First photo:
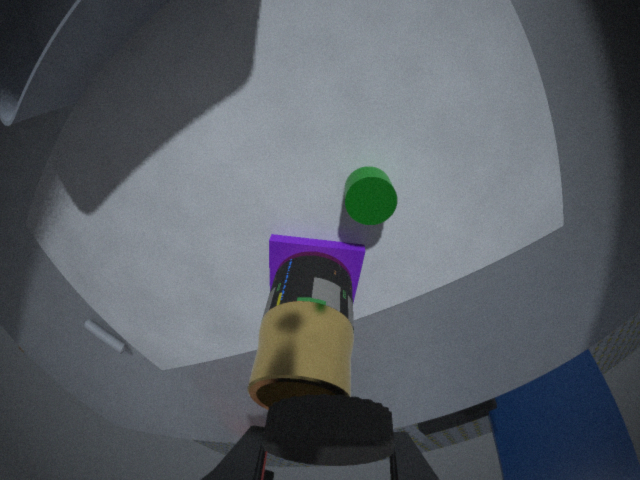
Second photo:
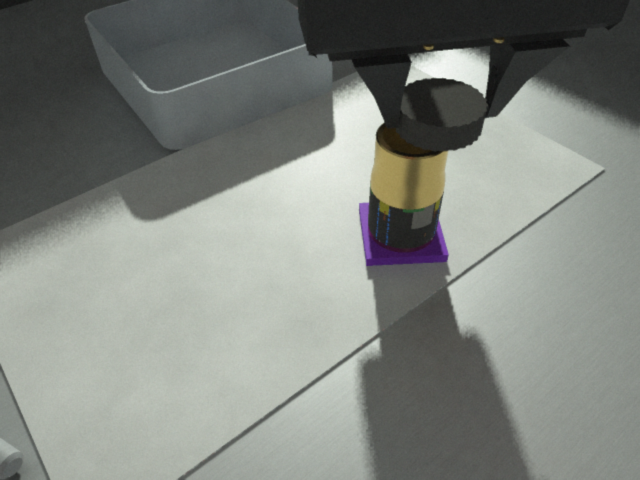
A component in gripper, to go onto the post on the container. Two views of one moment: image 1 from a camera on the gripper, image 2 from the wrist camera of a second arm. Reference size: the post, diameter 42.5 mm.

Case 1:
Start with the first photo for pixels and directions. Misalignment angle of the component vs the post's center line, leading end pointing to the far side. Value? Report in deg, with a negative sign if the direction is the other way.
0
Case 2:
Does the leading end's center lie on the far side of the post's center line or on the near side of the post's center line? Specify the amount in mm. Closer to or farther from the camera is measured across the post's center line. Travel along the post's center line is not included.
far side, 1 mm
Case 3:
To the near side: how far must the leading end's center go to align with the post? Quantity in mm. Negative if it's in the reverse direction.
+1
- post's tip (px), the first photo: (298, 401)
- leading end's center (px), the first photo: (329, 419)
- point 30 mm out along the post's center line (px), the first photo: (289, 470)
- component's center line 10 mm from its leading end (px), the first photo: (328, 442)
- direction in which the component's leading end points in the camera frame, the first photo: [0.06, -0.53, 0.84]
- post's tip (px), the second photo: (412, 135)
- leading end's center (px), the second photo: (437, 124)
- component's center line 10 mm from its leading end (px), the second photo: (439, 109)
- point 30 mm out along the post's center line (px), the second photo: (418, 88)
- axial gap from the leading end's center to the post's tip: 7 mm
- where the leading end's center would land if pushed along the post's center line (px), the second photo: (435, 134)
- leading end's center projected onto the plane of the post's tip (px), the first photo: (330, 405)
